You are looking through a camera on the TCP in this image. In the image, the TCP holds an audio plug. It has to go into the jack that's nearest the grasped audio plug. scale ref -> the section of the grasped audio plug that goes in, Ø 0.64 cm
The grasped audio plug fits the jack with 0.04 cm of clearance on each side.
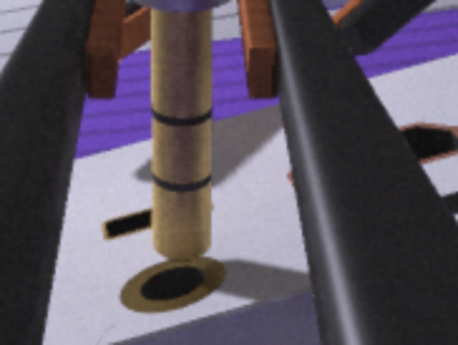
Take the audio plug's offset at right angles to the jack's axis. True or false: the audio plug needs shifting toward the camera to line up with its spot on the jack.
True
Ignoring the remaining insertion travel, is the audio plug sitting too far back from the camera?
Yes.
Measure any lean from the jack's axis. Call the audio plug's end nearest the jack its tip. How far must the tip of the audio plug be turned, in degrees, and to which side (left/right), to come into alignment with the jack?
13 degrees, right
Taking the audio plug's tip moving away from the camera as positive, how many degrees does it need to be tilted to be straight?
-9°
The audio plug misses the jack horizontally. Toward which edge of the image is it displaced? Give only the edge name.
right
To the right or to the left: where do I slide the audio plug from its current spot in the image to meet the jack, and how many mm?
To the left, 2 mm
